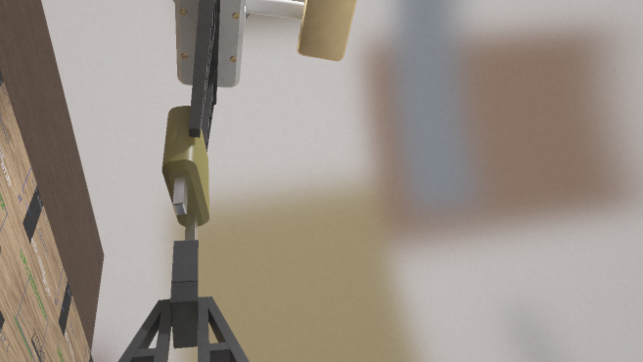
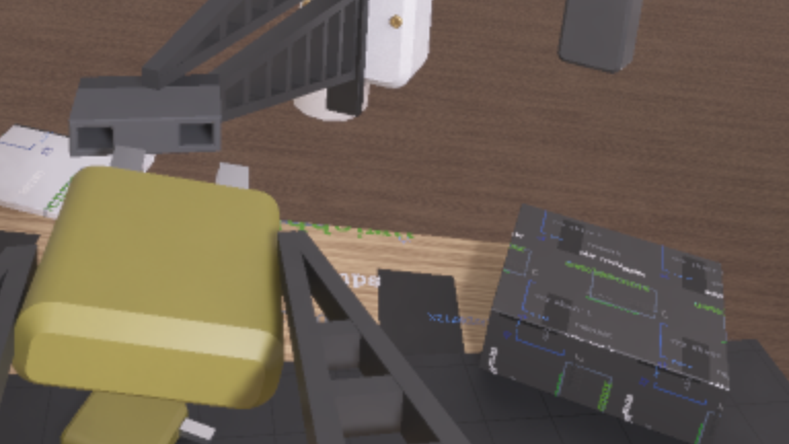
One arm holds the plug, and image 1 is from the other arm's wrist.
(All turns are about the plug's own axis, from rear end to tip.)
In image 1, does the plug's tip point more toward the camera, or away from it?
Toward
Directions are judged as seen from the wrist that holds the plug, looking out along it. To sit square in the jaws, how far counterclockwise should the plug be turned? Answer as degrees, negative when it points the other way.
11
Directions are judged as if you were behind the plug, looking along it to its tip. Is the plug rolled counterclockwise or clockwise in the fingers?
Clockwise
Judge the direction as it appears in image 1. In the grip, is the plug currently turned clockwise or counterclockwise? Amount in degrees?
Counterclockwise, 11 degrees
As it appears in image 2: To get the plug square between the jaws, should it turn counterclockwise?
Yes
